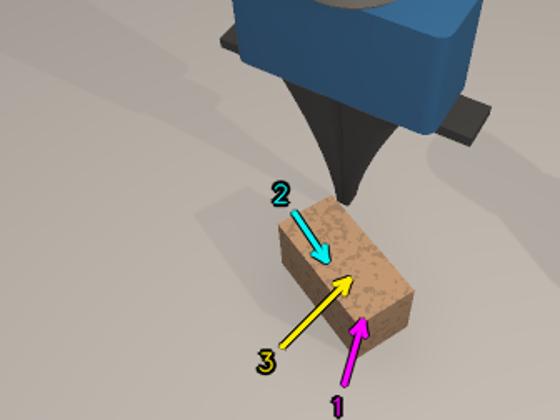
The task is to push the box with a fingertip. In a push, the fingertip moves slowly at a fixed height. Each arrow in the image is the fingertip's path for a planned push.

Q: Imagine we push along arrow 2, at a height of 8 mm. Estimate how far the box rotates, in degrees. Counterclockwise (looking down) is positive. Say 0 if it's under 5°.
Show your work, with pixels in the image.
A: The push goes from [294, 212] to [326, 260].
In the image, it goes mostly down.
The center of mass is at [343, 275]. Projected to the push's height, it's at [343, 286].
The push's line passes through the center of mass.
Pushing down, through the center of mass, slides it with almost no turn.
Answer: 0
